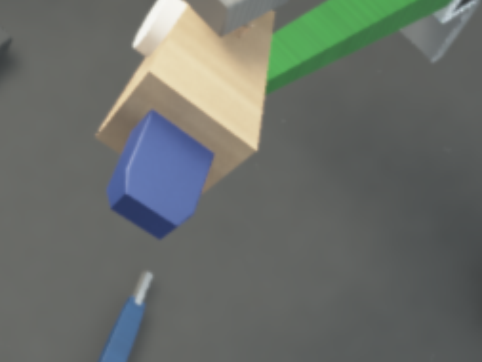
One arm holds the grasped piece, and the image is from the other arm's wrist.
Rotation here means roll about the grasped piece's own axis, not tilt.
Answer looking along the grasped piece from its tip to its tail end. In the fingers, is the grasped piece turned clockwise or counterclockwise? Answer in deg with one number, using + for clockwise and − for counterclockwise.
+20

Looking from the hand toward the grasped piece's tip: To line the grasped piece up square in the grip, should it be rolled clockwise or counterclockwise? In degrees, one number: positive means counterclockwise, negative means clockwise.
-20

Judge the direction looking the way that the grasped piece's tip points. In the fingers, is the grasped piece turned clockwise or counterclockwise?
counterclockwise
